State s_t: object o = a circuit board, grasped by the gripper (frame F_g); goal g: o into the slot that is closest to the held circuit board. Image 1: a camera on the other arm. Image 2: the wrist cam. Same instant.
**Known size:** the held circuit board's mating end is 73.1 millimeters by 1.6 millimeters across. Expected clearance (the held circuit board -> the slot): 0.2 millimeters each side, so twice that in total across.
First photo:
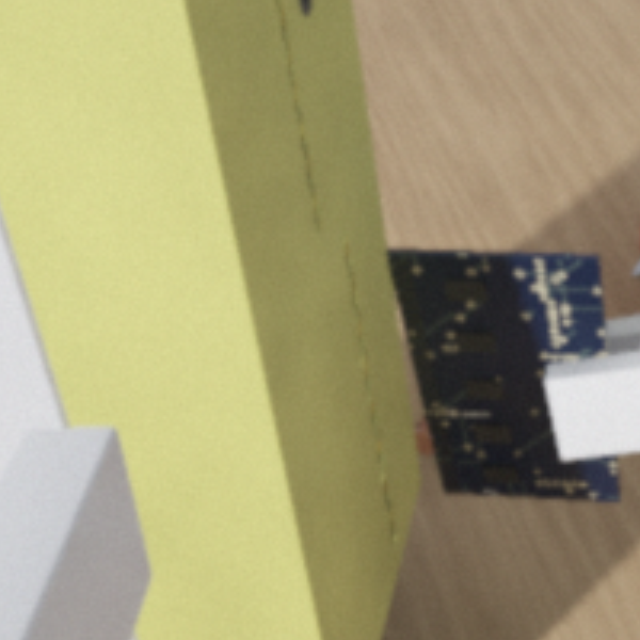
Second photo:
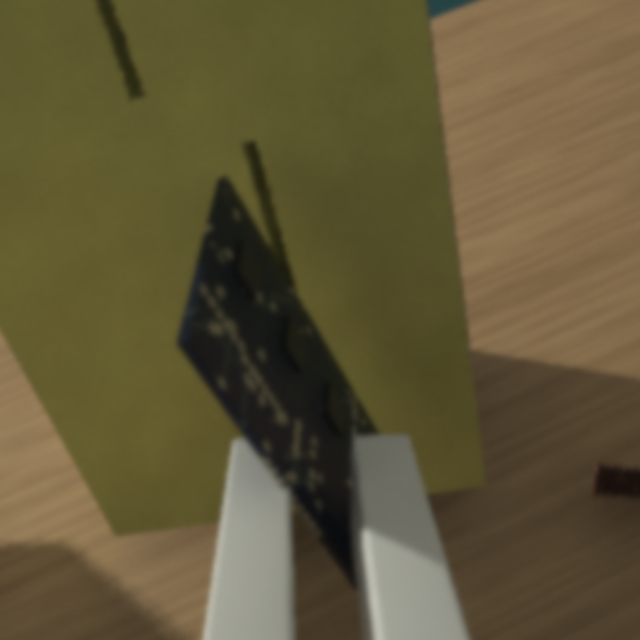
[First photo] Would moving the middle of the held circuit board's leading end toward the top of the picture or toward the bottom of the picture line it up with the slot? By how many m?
0.0037 m down

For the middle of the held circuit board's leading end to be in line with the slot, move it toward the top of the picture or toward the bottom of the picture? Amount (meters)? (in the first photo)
0.0037 m down

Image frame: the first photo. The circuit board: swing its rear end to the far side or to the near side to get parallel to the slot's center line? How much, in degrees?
2° to the far side

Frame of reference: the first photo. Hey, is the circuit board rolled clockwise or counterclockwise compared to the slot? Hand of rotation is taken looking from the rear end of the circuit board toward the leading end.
Counterclockwise

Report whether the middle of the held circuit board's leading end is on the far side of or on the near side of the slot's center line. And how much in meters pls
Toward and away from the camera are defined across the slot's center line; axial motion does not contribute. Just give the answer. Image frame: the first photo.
0.0034 m to the far side

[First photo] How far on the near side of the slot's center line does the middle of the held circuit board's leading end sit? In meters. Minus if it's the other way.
-0.0034

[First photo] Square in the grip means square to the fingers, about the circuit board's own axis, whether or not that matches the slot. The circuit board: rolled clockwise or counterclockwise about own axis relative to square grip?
Counterclockwise

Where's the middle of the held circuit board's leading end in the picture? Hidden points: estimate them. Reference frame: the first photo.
[417, 382]

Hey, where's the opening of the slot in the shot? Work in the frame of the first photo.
[371, 400]

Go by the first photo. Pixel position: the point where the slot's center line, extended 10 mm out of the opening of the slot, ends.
[422, 401]

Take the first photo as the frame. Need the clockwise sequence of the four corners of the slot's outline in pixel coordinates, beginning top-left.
[347, 240], [394, 532], [392, 539], [345, 246]

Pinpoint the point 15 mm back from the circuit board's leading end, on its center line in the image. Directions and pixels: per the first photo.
[493, 385]

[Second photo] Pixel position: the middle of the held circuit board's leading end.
[330, 357]

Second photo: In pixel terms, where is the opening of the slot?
[303, 336]

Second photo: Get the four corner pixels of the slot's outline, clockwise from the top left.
[244, 151], [257, 148], [346, 473], [336, 475]

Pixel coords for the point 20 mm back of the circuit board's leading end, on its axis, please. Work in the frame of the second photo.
[326, 442]

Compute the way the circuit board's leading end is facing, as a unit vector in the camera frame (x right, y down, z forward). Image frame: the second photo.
[0.07, -0.68, 0.73]

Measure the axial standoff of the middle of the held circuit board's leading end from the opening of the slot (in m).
0.0083

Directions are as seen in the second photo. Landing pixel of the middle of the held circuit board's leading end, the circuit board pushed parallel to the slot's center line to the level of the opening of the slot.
[329, 327]

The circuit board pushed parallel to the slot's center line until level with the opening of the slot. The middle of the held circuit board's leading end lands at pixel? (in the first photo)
[375, 381]
